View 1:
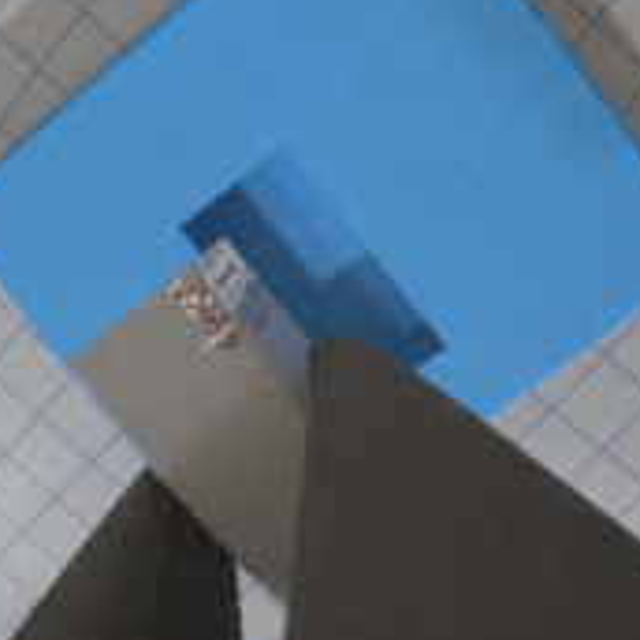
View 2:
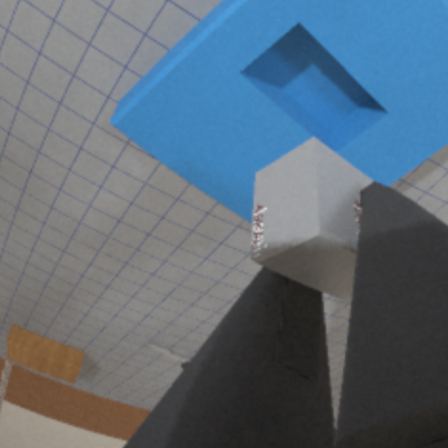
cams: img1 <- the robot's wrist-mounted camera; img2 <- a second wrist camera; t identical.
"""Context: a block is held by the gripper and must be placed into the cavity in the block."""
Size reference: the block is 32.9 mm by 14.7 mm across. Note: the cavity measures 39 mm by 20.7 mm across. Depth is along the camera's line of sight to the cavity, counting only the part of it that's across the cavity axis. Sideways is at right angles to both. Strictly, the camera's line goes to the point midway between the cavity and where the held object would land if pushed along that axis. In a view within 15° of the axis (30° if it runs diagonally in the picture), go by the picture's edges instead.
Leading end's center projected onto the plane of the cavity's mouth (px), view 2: (317,93)
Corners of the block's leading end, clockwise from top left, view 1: (130,319), (223,246), (409,465), (314,531)
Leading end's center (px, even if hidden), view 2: (341,192)
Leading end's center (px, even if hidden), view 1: (270,396)

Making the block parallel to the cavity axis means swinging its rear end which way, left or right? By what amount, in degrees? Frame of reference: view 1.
2 deg left
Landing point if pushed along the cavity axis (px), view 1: (313,290)
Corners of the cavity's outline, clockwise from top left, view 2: (239,72), (299,21), (388,112), (334,153)
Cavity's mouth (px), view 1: (312,289)
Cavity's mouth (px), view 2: (318,94)

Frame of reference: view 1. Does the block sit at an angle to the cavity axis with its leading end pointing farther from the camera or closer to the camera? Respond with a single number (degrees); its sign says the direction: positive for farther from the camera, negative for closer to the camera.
9
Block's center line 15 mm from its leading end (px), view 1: (256,446)
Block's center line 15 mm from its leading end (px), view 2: (348,256)
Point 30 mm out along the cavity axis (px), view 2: (336,168)
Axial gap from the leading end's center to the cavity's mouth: 37.6 mm
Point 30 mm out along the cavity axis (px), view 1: (279,367)

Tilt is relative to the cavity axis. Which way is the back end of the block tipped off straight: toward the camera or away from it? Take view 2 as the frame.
The back end is tipped away from the camera.

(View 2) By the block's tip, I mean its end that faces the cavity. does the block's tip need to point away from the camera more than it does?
yes
